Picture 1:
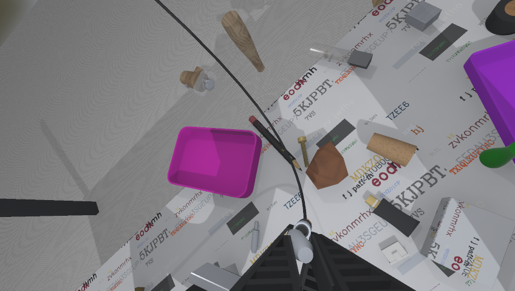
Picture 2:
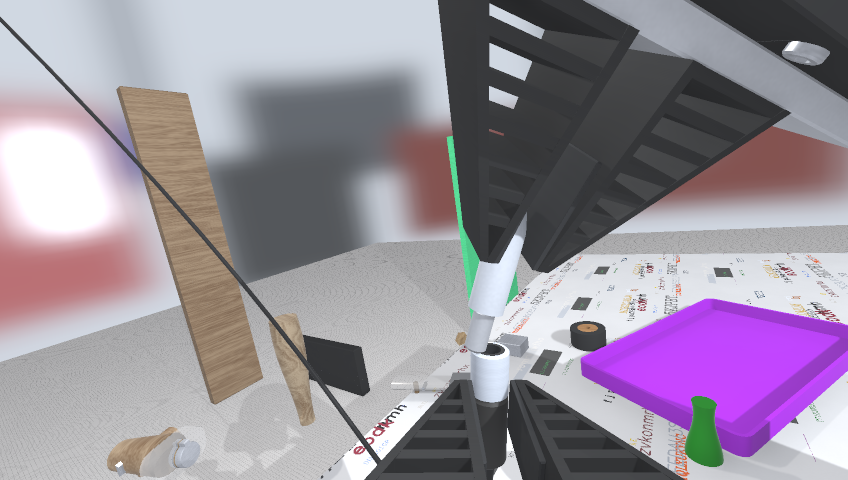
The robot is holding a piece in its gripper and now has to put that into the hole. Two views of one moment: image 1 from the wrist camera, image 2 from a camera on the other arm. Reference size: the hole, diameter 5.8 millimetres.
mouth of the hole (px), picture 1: [301, 231]
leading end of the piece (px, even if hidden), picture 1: [292, 233]
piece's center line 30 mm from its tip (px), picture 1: [301, 248]
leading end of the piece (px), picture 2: [474, 349]
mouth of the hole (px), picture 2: [490, 349]
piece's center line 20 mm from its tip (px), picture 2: [494, 275]
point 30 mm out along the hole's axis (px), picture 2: [492, 235]
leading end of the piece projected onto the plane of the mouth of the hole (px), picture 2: [474, 354]
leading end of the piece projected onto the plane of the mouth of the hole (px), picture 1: [292, 233]

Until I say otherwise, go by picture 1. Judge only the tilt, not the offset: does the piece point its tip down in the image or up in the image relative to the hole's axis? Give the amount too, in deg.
up, 4.5°

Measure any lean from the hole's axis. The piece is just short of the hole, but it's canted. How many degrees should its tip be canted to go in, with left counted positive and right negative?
-12.8°

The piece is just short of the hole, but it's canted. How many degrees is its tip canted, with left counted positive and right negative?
+12.8°

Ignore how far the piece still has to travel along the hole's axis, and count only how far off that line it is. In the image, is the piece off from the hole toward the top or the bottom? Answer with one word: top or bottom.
bottom
